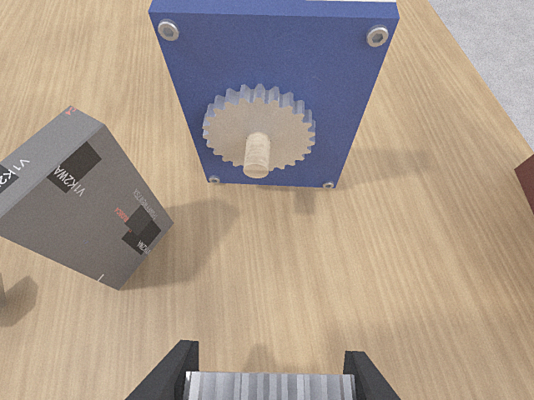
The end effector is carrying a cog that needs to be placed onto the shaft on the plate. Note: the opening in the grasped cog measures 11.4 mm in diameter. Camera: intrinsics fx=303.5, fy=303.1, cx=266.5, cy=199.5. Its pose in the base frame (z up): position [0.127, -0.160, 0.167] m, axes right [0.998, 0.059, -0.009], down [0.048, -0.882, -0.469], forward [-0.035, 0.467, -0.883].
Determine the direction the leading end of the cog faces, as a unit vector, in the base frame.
[-0.04, 1.00, -0.02]
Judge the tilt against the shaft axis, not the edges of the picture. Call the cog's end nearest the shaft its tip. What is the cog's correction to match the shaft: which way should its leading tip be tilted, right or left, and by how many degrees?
Right, 2 degrees
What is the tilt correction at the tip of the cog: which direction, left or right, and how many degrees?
Right, 2°
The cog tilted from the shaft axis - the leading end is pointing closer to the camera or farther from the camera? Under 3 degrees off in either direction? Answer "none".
none
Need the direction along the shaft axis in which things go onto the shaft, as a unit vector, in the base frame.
[0.00, 1.00, 0.00]
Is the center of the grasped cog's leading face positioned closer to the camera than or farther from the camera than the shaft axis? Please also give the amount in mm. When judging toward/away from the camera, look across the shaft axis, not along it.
closer, 1 mm
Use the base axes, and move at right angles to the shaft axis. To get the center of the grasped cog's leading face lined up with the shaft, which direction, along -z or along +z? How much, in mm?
0 mm
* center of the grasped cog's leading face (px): [269, 372]
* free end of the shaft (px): [255, 171]
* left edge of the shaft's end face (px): [243, 170]
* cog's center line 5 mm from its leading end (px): [269, 391]
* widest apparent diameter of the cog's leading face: 149 px
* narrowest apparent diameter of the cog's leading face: 1 px
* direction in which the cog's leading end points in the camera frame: [0.02, -0.87, 0.49]
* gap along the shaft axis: 76 mm
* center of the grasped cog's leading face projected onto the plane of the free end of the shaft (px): [279, 172]
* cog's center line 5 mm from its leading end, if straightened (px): [268, 391]
